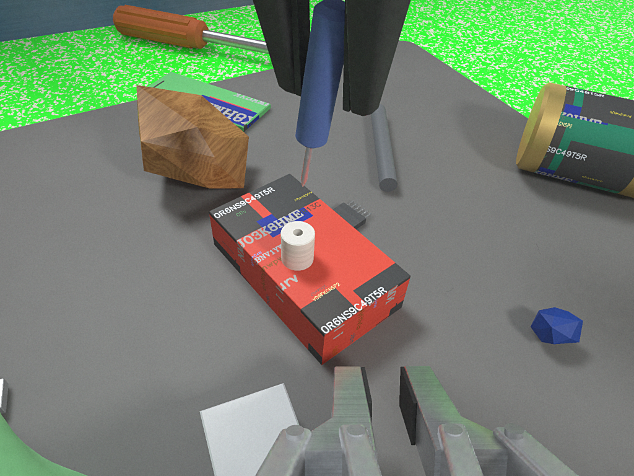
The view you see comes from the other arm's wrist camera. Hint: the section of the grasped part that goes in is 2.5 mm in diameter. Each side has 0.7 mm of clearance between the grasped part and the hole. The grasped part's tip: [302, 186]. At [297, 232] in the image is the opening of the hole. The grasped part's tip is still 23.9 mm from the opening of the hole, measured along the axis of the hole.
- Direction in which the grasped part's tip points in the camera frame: [-0.14, 0.63, 0.76]
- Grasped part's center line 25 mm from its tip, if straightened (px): [304, 127]
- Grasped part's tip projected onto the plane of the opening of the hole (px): [301, 232]
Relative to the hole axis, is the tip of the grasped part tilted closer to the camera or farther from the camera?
Farther
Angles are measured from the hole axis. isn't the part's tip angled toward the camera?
no
